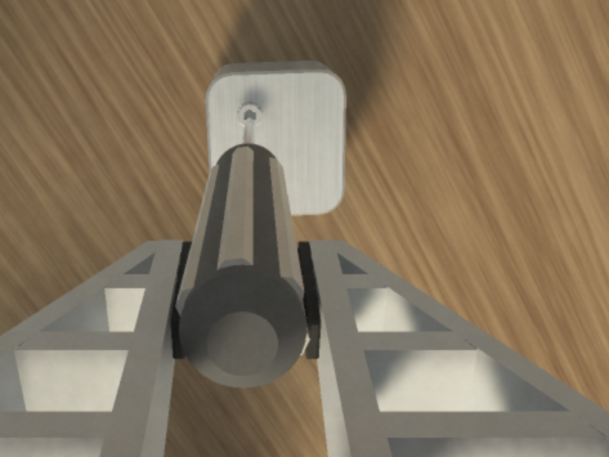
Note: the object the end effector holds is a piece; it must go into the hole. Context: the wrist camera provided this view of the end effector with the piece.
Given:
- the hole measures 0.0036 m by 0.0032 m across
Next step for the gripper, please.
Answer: Move the piece 0.6 mm toward the top of the picture. Then slide it straight in.
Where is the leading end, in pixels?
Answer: (249, 123)
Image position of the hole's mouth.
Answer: (249, 116)
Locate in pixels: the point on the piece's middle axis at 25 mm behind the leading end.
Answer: (249, 139)
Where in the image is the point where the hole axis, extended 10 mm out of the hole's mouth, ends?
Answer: (249, 121)
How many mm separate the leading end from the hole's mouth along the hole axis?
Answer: Hard to tell when looking along the axis: about 0 to 19 mm. A side view would settle it.
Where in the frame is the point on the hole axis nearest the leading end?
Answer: (249, 121)
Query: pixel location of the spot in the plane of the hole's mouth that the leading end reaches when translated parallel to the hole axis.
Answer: (249, 118)
